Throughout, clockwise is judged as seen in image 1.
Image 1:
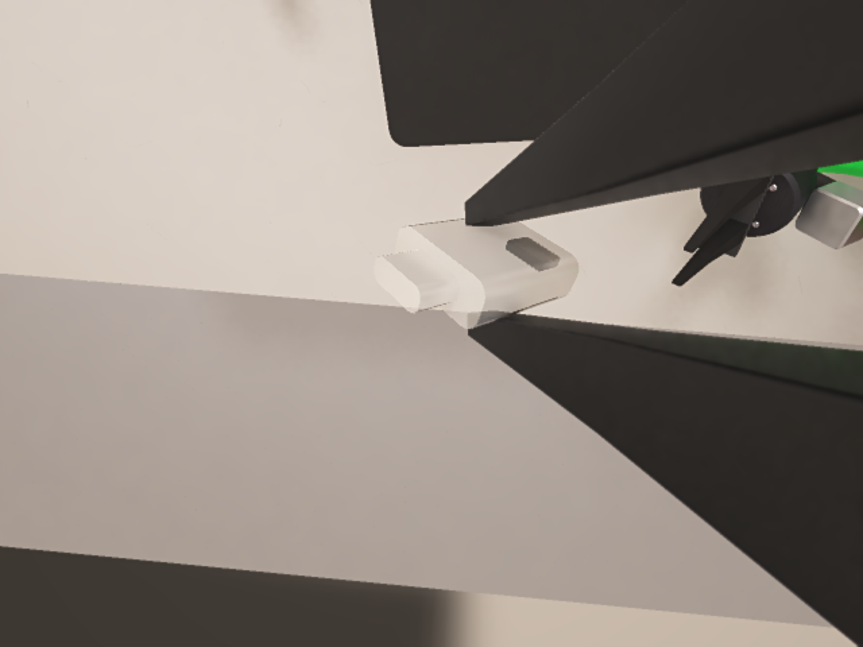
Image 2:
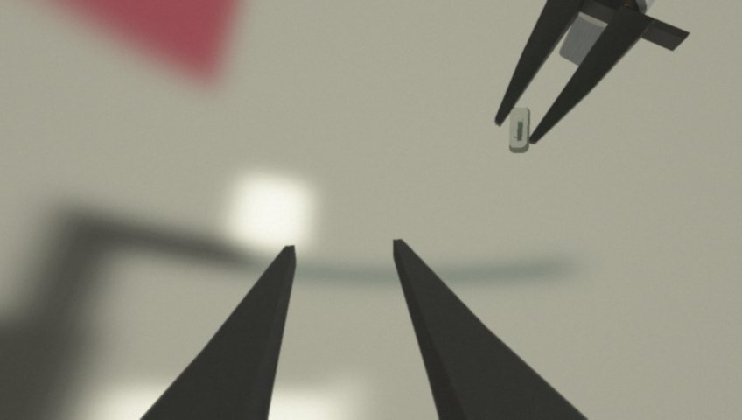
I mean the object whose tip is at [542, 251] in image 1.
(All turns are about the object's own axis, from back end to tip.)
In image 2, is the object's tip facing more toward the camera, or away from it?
Toward
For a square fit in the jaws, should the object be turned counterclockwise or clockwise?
Counterclockwise
